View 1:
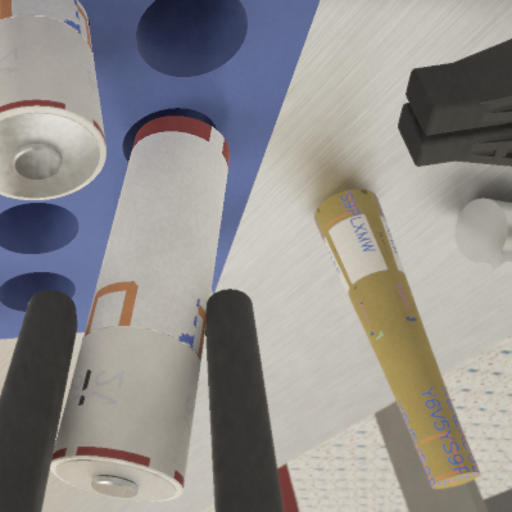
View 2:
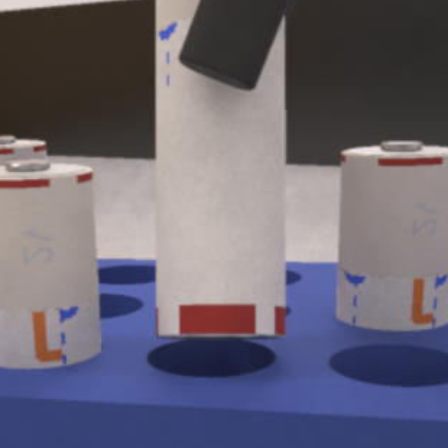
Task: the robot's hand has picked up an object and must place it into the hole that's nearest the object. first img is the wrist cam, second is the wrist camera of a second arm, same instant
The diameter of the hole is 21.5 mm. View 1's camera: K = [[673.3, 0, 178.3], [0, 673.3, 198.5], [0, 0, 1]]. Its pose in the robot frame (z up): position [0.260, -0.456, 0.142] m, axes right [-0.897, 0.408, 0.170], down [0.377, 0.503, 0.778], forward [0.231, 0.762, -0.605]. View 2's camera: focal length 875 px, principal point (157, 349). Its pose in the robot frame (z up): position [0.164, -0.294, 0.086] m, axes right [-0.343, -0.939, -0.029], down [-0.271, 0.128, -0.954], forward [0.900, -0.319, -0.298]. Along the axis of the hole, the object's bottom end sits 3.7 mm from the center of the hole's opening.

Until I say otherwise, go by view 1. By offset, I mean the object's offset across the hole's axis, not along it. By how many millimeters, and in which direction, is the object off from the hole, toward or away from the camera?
1.3 mm toward the camera
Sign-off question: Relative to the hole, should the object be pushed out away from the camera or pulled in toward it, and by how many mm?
Out away from the camera, 1.3 mm
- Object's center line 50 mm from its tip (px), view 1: (139, 362)
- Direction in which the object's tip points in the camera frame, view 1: [0.15, -0.78, 0.61]
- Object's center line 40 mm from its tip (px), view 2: (220, 93)
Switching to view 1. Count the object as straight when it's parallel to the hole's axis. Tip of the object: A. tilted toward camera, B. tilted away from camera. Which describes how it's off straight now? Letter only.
B
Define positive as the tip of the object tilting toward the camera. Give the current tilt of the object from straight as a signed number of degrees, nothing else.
-3
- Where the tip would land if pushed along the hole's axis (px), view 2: (220, 359)
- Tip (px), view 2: (220, 338)
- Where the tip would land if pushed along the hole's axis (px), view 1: (179, 137)
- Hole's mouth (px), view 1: (170, 143)
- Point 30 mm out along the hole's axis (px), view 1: (195, 254)
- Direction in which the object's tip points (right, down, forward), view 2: [0.00, 1.00, -0.02]
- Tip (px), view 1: (182, 149)
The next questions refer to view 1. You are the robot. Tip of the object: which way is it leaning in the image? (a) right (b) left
a
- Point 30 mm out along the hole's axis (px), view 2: (208, 173)
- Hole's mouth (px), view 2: (210, 356)
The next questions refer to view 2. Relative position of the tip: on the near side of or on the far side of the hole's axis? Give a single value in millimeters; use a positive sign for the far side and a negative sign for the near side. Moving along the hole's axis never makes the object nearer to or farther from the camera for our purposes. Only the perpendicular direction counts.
-2.0
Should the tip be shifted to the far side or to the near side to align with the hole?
Far side
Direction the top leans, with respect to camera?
Away from the camera.
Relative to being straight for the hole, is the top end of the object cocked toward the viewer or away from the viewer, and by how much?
Away from the viewer, 18°
